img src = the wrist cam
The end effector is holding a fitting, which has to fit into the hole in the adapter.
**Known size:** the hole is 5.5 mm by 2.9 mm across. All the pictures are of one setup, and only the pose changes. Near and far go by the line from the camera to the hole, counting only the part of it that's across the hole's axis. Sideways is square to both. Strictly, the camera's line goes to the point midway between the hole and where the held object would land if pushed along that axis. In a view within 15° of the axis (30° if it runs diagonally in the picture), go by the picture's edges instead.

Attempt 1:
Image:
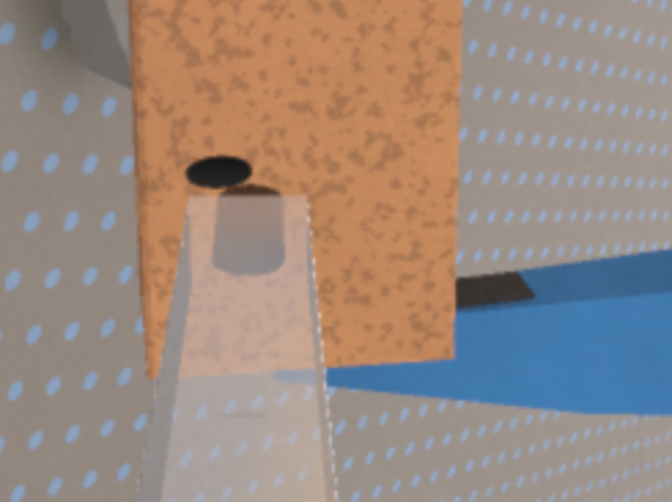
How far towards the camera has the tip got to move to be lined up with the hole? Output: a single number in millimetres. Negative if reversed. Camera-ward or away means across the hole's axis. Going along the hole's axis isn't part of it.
-1

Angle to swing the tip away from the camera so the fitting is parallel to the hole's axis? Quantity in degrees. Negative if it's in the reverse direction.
-2

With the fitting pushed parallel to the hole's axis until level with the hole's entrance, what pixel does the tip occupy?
(240, 155)

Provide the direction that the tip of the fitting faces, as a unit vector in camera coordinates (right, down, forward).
[0.02, -0.31, 0.95]

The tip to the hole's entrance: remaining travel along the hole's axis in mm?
8 mm

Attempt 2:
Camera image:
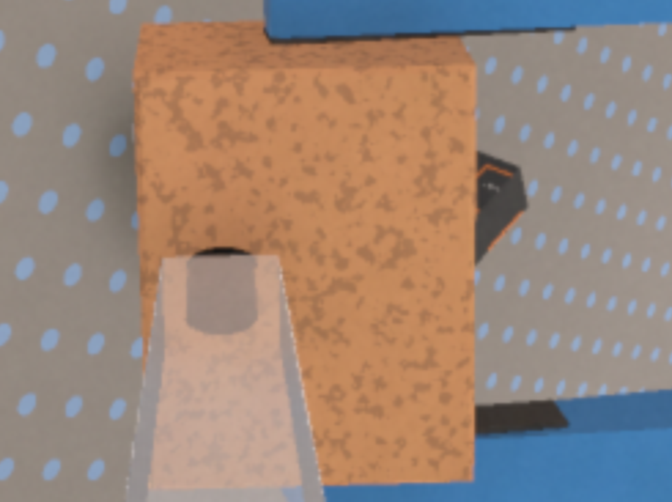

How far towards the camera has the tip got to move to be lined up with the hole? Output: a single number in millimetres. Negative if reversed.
0

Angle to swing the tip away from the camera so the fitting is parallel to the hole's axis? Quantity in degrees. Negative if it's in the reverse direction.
0

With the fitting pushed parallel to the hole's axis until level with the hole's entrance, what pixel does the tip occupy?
(220, 265)

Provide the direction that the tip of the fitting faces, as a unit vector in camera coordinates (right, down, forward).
[-0.02, -0.20, 0.98]

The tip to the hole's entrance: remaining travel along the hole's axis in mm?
1 mm

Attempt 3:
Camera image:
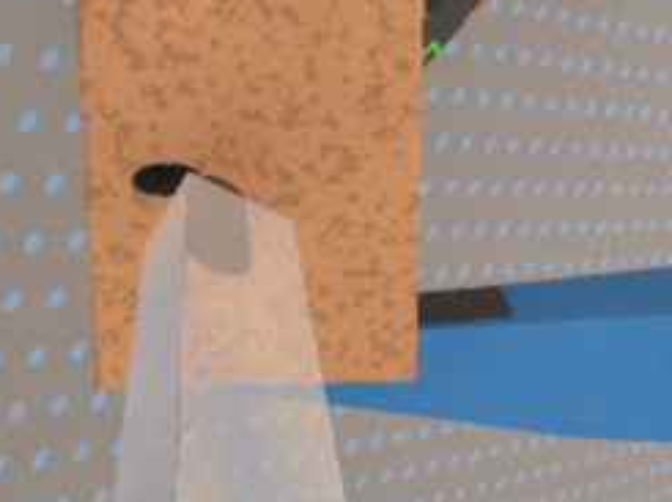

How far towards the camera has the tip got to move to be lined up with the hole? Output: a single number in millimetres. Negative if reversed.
0

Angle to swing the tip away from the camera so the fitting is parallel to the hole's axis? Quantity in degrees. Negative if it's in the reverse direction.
-2

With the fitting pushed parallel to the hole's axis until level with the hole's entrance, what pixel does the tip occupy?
(216, 178)

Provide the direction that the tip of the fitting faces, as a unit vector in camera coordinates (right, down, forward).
[-0.02, -0.32, 0.95]

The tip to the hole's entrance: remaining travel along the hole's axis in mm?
2 mm

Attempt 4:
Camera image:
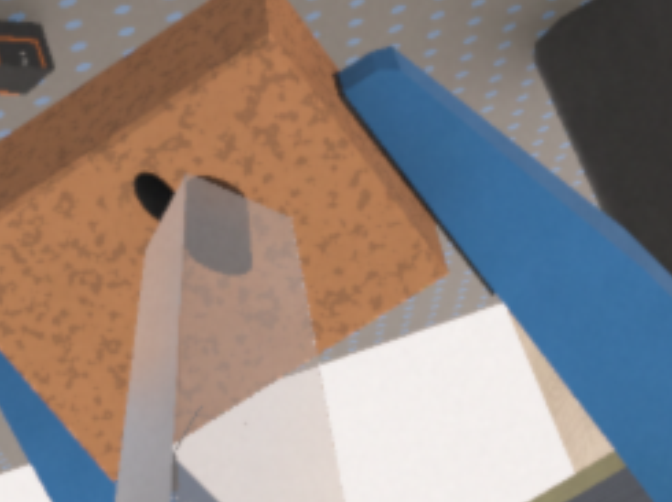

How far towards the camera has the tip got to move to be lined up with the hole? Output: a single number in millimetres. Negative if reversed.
-4

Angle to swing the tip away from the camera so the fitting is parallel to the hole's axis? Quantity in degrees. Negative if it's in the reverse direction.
0

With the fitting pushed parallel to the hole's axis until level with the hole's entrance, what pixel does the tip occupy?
(216, 153)

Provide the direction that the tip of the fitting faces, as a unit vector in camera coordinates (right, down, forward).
[-0.02, -0.32, 0.95]

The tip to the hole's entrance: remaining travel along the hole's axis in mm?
7 mm

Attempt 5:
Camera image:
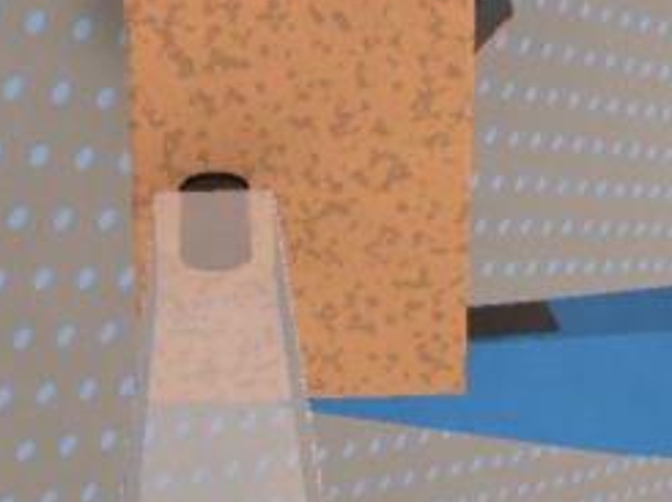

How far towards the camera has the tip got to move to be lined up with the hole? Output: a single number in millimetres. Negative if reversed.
0

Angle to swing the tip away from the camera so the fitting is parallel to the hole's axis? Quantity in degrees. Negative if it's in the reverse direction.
0

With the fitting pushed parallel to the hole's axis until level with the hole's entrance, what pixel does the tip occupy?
(214, 188)

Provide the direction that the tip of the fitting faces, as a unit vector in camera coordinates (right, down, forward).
[-0.02, -0.32, 0.95]

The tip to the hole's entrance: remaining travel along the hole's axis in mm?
1 mm

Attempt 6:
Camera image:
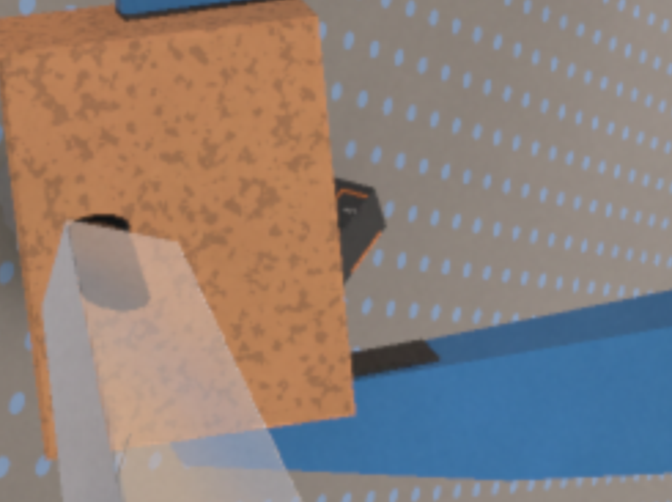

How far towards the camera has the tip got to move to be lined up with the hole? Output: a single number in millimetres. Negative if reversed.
-2

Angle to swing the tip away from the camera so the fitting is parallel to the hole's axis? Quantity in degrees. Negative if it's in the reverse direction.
6

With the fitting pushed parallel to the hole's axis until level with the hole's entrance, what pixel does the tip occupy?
(95, 208)

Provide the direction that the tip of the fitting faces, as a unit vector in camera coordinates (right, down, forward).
[-0.18, -0.25, 0.95]

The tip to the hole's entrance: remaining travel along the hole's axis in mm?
8 mm

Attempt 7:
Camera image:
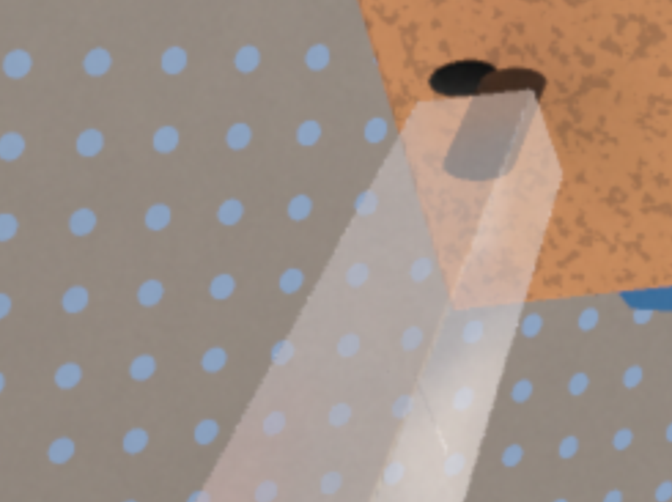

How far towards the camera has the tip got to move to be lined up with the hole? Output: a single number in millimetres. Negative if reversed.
-3

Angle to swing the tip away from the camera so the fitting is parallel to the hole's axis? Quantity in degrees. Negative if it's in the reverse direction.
11

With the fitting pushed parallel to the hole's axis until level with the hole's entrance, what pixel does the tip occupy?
(519, 68)

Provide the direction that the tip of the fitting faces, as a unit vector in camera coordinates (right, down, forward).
[0.36, -0.51, 0.78]

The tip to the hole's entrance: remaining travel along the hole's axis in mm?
2 mm

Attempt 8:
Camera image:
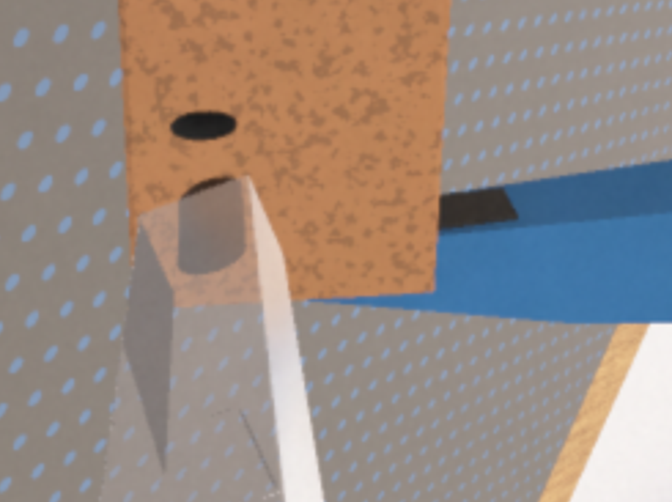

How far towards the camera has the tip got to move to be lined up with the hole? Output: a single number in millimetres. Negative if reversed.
0

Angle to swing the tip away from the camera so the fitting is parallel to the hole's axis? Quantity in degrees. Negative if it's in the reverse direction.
-11

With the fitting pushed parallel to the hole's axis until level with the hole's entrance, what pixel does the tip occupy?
(203, 126)

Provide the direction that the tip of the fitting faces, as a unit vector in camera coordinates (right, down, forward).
[-0.02, -0.32, 0.95]

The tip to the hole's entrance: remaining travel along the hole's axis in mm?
9 mm
